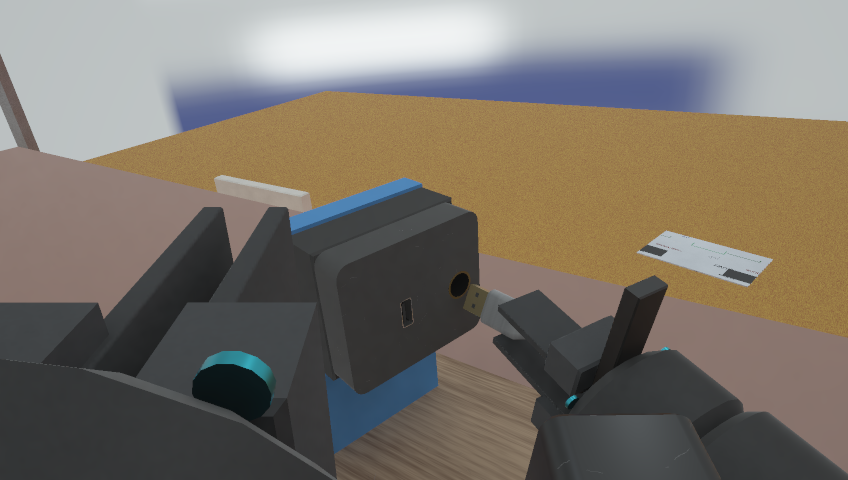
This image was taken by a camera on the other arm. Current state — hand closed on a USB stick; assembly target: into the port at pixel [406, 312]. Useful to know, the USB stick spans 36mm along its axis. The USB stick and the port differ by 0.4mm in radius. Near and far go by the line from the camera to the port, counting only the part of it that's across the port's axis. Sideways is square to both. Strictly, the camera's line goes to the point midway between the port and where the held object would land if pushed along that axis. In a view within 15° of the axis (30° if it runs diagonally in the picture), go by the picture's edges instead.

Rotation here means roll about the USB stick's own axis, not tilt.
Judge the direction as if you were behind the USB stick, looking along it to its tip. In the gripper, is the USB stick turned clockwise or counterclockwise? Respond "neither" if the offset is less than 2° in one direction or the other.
clockwise
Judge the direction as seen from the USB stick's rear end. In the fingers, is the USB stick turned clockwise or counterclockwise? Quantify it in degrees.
clockwise, 30°
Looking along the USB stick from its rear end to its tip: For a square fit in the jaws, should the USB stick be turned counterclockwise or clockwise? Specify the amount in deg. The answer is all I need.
counterclockwise, 30°
